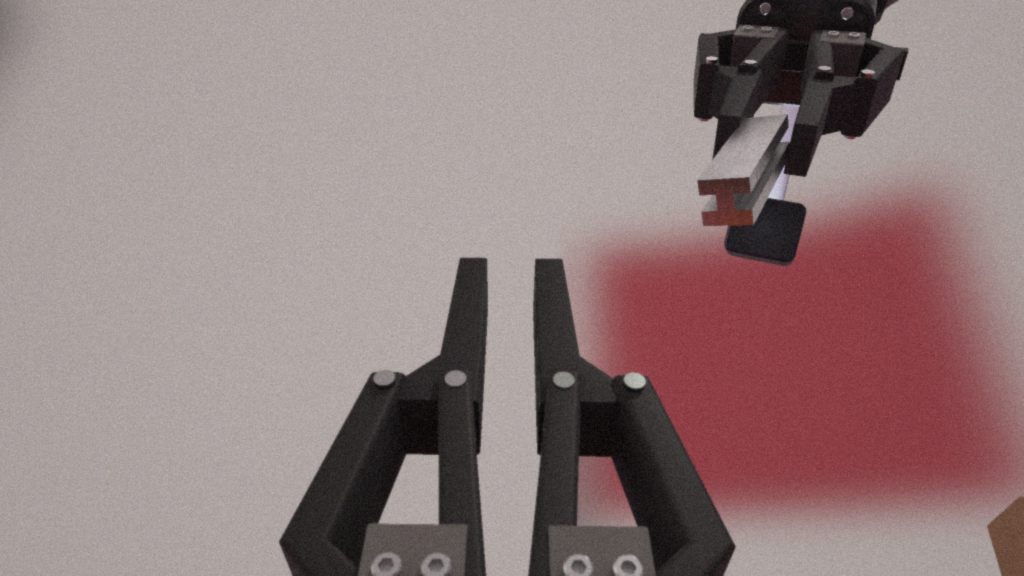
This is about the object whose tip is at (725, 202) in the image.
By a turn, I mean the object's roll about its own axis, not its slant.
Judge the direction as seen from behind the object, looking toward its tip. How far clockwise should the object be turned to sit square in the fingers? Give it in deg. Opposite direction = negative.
-14.6

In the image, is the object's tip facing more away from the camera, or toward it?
toward
